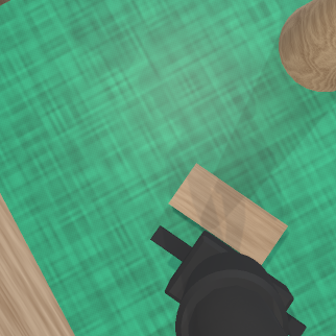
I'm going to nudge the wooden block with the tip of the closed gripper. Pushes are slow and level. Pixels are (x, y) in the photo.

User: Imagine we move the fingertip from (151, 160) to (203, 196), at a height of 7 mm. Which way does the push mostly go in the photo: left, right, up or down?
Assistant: right

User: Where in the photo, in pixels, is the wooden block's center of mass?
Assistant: (228, 213)

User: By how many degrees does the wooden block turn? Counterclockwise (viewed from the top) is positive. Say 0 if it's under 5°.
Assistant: 0
